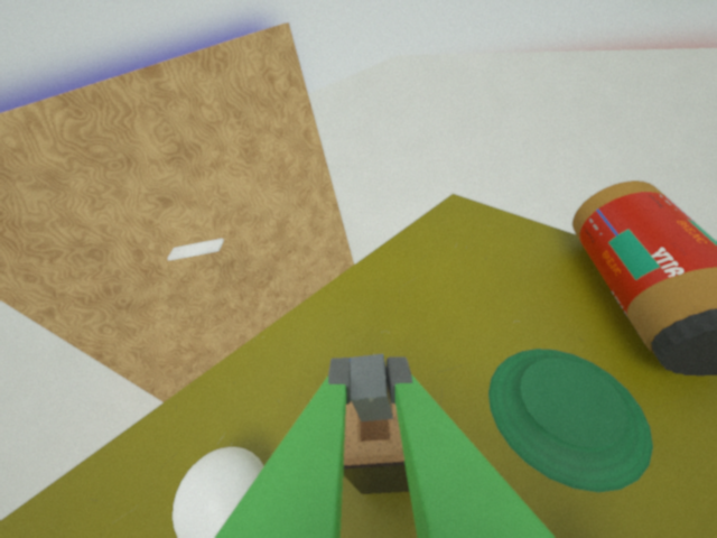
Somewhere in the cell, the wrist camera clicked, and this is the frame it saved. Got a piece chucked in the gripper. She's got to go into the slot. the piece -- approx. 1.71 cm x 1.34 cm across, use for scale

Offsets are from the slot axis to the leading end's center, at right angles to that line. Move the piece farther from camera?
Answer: Yes

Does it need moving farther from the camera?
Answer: Yes.

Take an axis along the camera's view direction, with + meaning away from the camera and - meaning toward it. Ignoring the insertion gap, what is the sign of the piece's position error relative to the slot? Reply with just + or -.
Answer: -

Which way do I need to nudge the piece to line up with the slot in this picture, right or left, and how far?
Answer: Left, 4.3 mm
